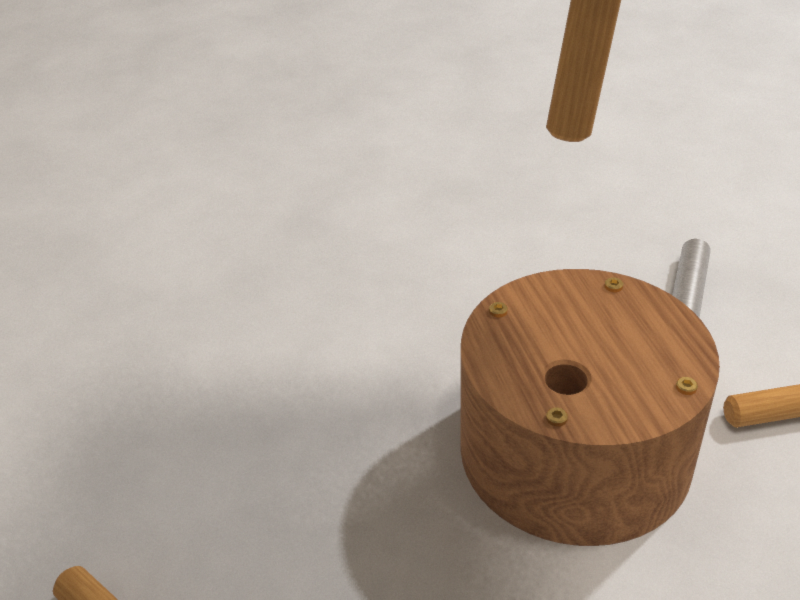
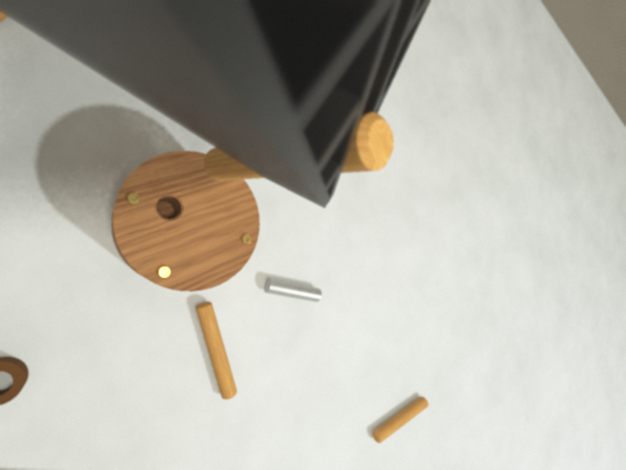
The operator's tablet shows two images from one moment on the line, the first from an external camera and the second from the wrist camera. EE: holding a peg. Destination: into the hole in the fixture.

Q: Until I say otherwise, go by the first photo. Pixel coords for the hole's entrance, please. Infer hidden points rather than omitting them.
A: (566, 376)

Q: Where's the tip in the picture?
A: (567, 135)

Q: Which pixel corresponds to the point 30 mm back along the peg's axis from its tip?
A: (592, 16)

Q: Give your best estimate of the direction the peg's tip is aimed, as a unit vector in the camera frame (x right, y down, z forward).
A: [-0.11, 0.86, 0.50]

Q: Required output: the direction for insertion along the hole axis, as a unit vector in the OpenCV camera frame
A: [0.04, 0.76, 0.65]

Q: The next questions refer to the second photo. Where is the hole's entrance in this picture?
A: (169, 207)

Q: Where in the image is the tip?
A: (217, 164)

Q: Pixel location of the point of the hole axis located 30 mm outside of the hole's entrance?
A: (179, 200)

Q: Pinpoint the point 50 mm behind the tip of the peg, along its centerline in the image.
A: (310, 151)

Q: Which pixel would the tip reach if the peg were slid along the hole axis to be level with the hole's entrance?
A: (175, 197)

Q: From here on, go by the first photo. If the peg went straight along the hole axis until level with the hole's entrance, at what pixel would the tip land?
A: (547, 368)

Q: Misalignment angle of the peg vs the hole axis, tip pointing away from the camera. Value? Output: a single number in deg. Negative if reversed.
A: -11

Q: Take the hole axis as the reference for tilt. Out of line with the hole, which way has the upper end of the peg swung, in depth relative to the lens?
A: Away from the lens

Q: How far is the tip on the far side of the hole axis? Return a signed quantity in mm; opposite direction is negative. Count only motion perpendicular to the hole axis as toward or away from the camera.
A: +2.6

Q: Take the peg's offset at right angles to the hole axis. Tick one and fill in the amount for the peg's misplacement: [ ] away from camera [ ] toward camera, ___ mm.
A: Away from camera, 2.6 mm

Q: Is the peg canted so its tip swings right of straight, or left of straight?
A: Left

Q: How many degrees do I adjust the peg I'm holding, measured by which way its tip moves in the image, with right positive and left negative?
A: 6°

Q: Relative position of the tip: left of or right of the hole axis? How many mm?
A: Left, 6.1 mm

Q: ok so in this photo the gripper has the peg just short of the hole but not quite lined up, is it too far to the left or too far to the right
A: too far to the left
